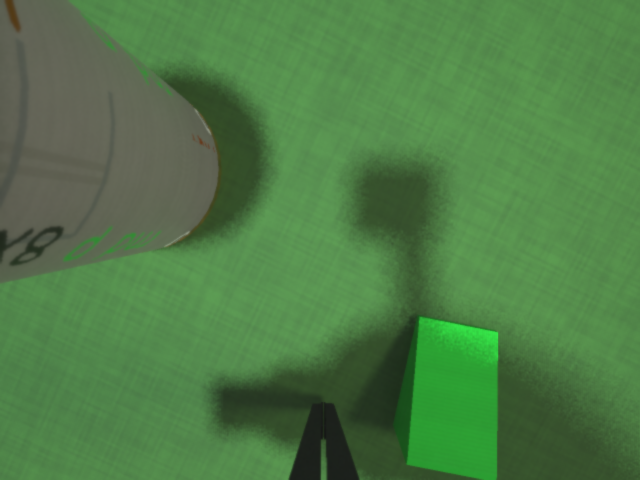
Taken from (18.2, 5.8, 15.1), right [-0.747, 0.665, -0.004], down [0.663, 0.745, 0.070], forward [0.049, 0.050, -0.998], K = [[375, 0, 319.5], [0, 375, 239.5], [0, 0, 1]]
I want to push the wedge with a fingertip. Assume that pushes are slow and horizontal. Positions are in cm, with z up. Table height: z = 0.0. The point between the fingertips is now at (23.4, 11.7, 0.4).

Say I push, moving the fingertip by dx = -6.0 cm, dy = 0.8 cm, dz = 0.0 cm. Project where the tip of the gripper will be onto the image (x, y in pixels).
(449, 327)

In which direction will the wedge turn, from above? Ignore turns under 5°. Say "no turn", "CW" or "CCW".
CW
